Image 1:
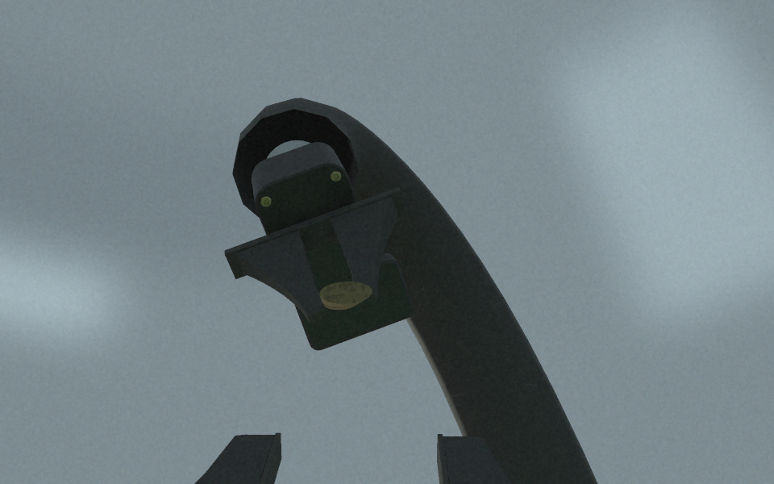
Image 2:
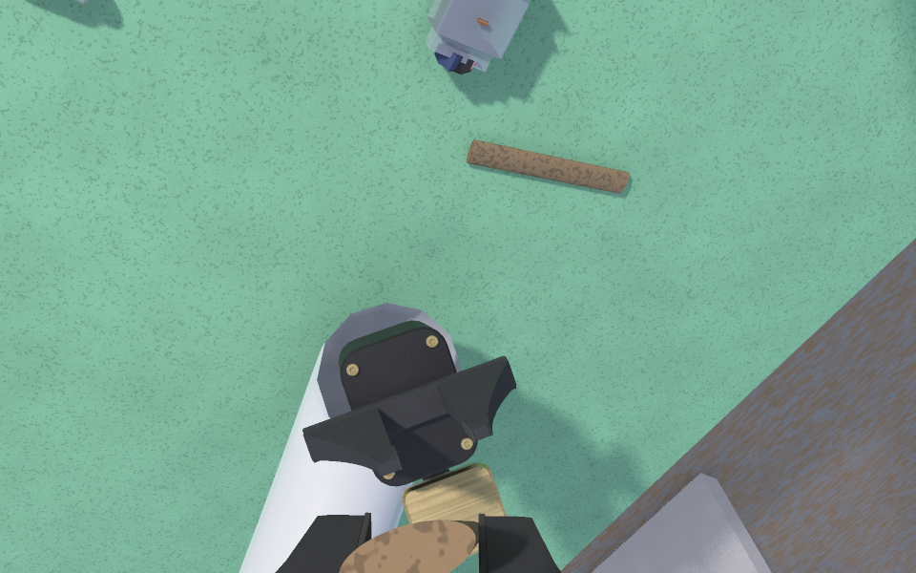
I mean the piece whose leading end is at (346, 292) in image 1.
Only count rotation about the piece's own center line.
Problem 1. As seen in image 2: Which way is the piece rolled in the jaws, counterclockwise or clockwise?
counterclockwise

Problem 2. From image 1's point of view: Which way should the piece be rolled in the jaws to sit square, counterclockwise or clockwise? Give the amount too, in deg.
18° counterclockwise
